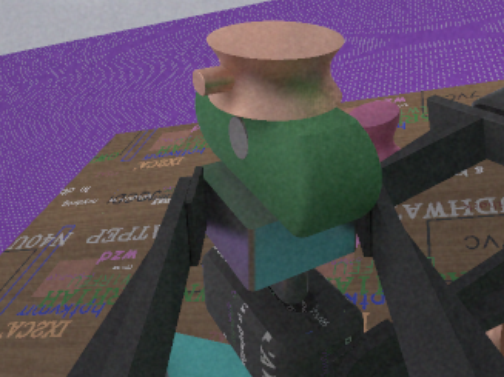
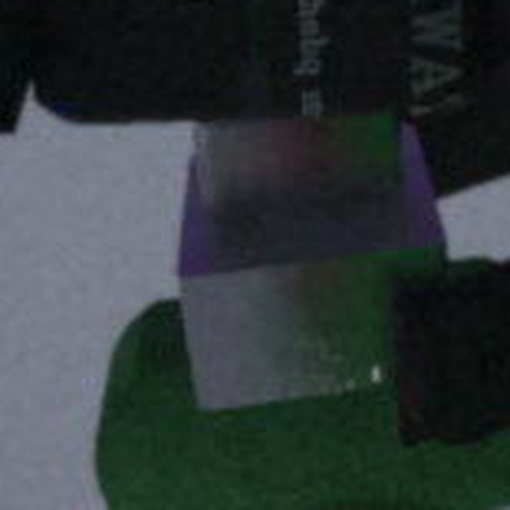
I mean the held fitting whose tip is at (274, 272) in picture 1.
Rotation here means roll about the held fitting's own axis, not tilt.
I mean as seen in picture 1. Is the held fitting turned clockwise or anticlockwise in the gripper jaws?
anticlockwise
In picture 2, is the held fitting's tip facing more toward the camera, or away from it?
toward
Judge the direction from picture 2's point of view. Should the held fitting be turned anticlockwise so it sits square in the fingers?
yes
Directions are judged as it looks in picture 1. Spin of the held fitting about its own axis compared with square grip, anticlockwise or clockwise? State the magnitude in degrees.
anticlockwise, 28°
